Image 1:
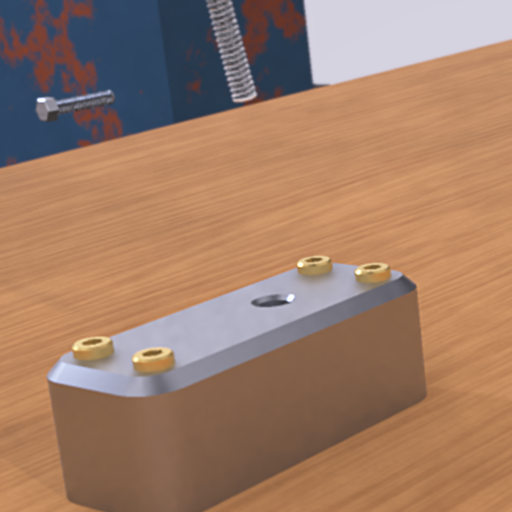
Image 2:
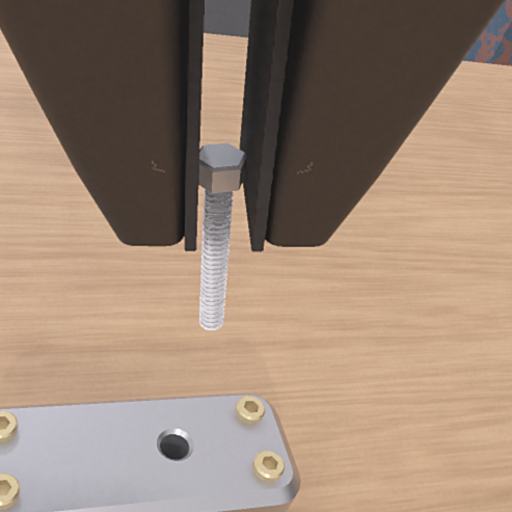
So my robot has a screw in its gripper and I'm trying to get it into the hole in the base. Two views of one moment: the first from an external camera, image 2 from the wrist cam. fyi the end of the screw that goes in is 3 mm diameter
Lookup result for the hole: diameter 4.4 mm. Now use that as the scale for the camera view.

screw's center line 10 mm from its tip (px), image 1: (223, 16)
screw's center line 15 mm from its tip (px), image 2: (216, 223)
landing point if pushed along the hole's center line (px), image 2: (175, 439)
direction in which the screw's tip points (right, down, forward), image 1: [0.19, 0.90, 0.40]
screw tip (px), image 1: (245, 98)
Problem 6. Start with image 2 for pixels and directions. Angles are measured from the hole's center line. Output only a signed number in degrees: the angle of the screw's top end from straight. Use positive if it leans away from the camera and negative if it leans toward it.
-3
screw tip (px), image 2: (211, 322)
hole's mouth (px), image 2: (175, 444)
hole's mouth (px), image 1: (273, 300)
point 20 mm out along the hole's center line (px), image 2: (202, 354)
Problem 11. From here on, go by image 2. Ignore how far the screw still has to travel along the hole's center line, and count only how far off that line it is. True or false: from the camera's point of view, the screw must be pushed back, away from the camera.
False
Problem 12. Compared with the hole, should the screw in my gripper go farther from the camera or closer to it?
It should go closer to the camera.
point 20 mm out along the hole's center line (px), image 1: (253, 140)
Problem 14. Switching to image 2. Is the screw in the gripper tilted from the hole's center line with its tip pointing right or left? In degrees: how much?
9° right
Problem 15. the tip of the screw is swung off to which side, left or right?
right
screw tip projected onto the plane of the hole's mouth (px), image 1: (269, 299)
